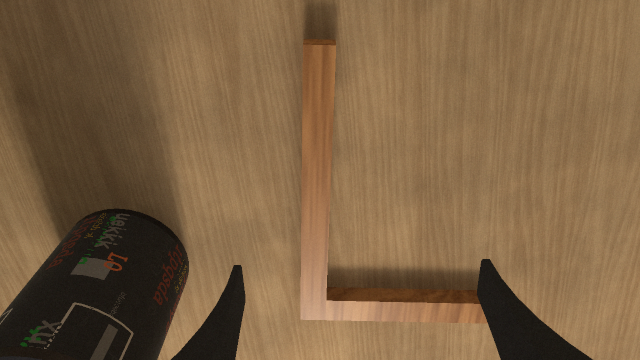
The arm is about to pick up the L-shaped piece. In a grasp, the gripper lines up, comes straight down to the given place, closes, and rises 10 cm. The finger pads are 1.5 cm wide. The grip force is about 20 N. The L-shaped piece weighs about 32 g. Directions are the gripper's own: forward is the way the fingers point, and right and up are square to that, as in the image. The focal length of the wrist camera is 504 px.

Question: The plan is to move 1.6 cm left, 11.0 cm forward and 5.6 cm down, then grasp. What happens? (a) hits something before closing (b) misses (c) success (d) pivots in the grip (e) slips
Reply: c

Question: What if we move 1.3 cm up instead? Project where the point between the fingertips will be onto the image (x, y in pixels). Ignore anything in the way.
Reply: [361, 247]

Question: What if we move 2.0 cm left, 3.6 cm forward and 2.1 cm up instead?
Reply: [302, 176]

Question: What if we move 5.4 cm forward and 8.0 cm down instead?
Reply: [352, 338]

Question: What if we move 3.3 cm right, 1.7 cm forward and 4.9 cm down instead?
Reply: [438, 346]

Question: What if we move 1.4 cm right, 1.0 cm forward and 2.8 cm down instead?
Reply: [395, 319]

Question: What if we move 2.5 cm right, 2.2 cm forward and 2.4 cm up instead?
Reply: [427, 183]

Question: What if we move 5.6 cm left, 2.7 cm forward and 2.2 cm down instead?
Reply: [218, 282]

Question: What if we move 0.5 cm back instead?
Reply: [361, 289]
